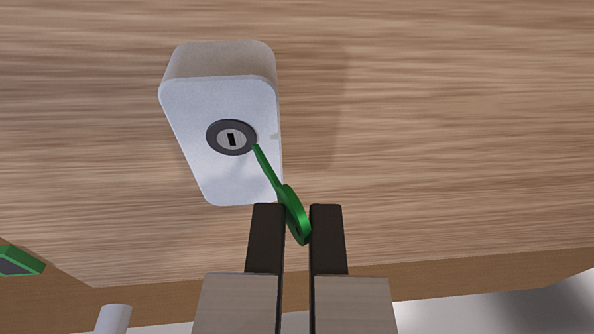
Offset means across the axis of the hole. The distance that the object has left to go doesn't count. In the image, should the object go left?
Yes

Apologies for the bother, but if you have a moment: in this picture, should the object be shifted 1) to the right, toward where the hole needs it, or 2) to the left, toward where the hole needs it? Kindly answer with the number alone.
2

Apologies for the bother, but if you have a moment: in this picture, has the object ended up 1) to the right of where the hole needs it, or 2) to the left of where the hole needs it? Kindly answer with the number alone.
1

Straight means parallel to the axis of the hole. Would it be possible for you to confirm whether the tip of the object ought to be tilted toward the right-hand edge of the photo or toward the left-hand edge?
It ought to be tilted toward the right-hand edge.
